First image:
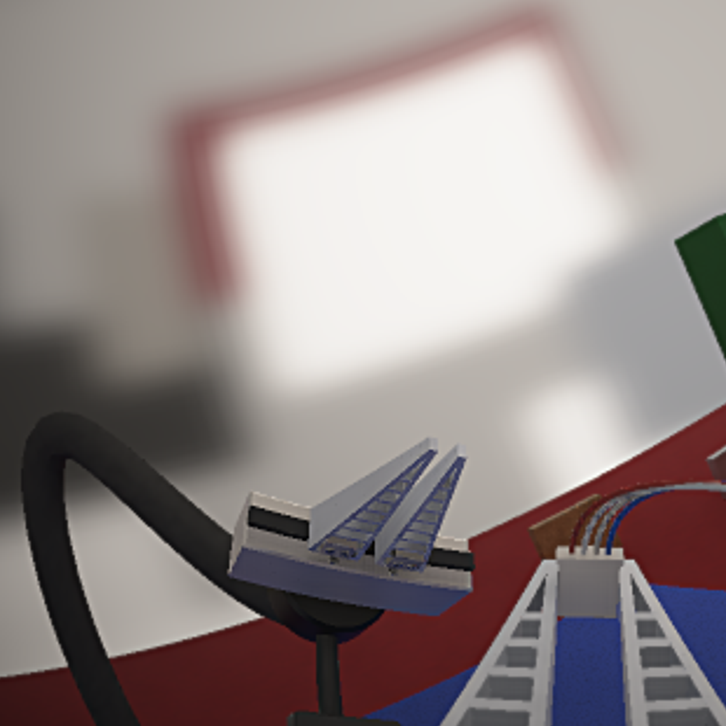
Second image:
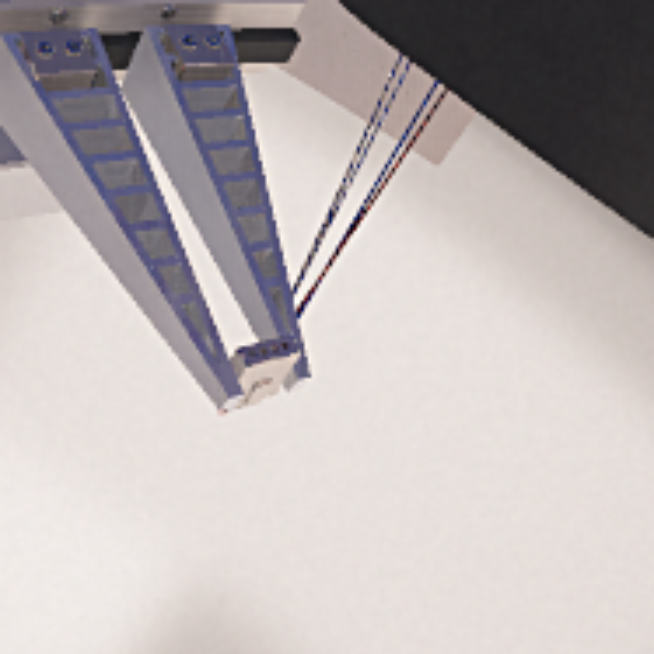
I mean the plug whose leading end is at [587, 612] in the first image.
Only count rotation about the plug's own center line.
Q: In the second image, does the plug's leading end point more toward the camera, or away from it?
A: toward
